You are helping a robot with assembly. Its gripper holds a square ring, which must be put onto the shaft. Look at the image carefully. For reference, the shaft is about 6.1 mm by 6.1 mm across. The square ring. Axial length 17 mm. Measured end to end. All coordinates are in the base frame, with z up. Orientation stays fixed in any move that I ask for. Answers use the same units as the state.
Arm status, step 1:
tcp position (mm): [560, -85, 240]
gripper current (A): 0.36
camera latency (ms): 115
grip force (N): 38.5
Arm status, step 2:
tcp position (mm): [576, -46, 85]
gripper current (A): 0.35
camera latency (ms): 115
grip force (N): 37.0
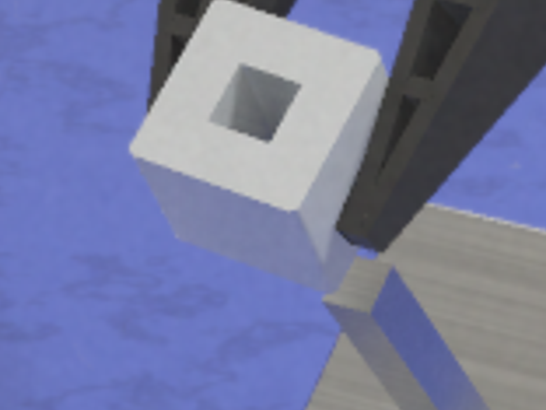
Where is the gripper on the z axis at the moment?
85
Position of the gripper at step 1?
[560, -85, 240]
